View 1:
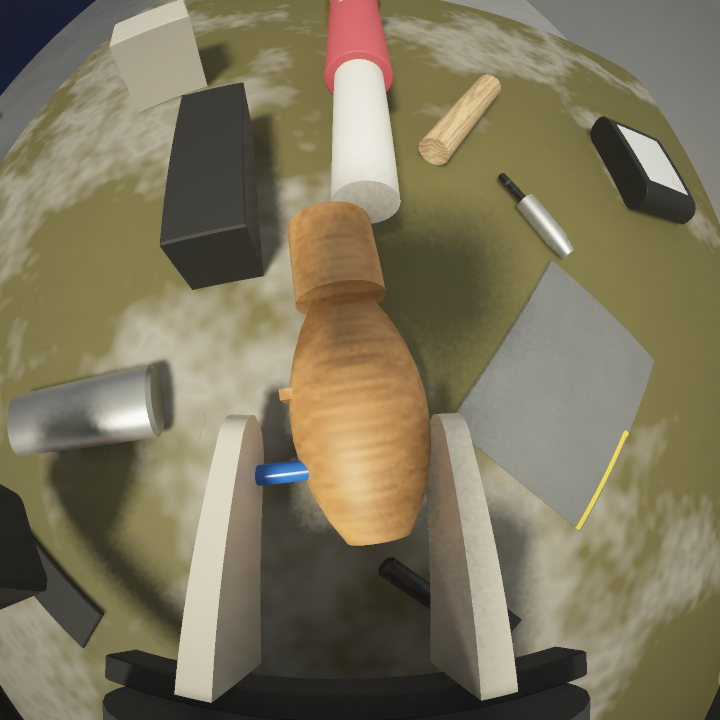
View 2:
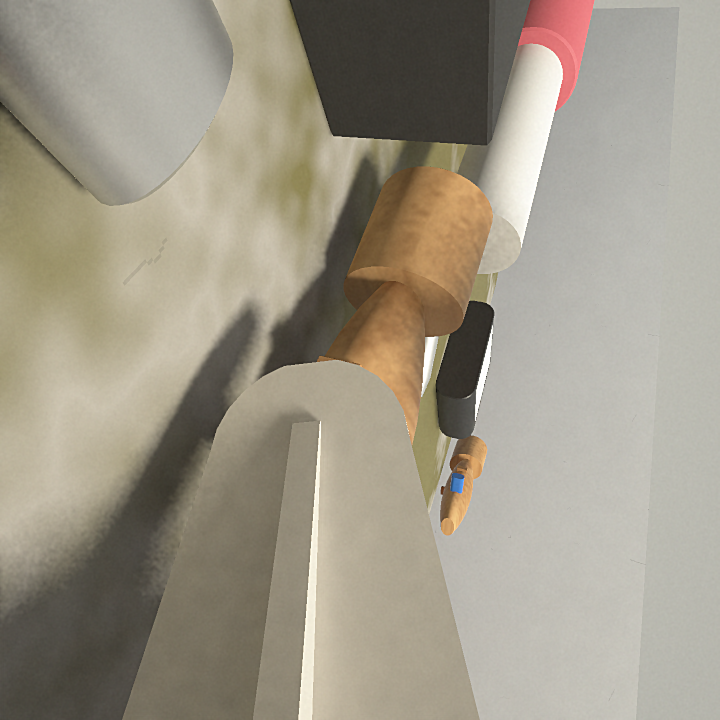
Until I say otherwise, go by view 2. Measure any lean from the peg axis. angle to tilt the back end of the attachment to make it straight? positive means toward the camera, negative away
+9°
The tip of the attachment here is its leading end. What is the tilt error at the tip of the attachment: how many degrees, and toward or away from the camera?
9° toward the camera
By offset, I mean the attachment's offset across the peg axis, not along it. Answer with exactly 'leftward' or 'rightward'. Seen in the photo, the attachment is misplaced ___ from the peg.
leftward
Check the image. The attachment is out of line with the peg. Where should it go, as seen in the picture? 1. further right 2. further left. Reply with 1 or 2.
1
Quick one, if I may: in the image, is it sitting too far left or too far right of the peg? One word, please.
left
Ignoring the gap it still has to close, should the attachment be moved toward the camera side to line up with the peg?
No
